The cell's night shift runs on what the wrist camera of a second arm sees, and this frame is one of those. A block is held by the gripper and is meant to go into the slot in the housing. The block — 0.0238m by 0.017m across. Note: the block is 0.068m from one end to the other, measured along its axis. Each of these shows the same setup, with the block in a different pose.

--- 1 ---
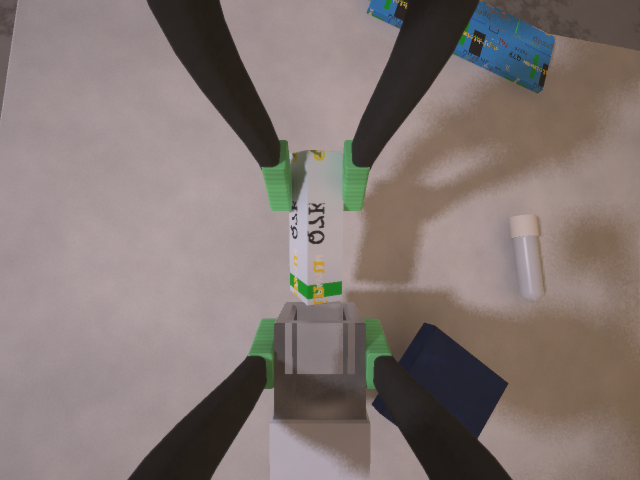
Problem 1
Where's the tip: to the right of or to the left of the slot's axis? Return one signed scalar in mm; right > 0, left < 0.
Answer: -2

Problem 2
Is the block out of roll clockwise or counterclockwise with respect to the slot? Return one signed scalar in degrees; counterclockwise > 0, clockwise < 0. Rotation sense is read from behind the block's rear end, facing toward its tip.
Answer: +24

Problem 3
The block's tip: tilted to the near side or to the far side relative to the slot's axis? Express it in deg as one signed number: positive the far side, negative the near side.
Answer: +9

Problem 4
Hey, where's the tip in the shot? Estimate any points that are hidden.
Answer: (314, 295)

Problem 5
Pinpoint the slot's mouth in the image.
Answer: (319, 311)

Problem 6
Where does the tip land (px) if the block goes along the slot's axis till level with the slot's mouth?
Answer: (314, 305)

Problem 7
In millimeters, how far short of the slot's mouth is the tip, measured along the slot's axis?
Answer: 5 mm

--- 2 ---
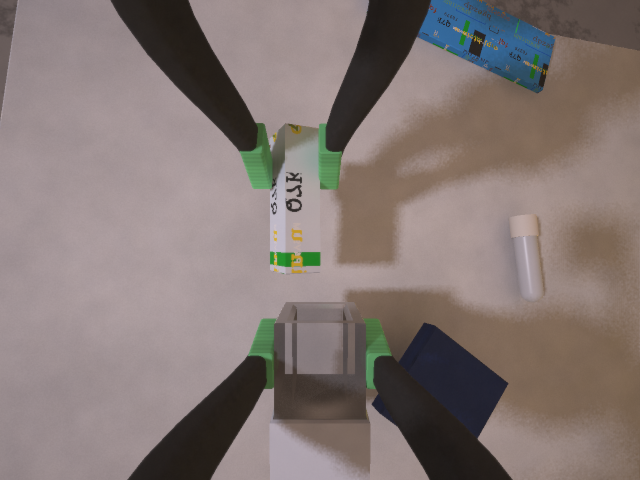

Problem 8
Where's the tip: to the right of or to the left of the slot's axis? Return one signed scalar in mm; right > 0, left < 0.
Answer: -12

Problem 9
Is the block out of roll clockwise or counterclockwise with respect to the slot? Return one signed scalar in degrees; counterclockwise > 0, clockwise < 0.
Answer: +25

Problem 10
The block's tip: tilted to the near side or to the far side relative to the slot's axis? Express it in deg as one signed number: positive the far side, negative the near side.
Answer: -1

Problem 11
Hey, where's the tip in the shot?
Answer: (294, 271)

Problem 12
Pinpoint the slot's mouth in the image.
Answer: (319, 311)

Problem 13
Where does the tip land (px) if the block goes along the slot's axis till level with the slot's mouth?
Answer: (294, 305)

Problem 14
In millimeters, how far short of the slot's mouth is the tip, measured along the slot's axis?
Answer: 16 mm

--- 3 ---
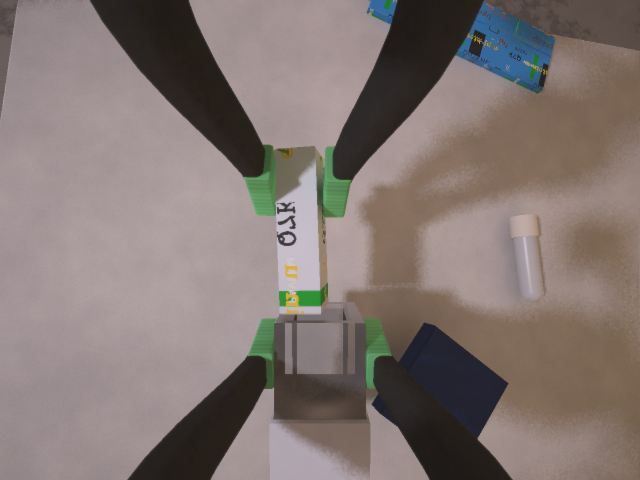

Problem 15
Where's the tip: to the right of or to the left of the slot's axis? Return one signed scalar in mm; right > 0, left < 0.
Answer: -6

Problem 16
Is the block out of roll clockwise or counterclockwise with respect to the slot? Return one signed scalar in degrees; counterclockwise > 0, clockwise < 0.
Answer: -9

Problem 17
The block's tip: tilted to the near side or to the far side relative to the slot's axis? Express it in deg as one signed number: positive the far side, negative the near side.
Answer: 0

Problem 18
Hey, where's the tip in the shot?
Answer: (305, 308)

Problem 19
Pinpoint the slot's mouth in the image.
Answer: (319, 311)

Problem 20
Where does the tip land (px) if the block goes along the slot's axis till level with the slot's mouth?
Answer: (305, 312)

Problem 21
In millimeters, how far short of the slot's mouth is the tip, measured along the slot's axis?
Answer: 2 mm
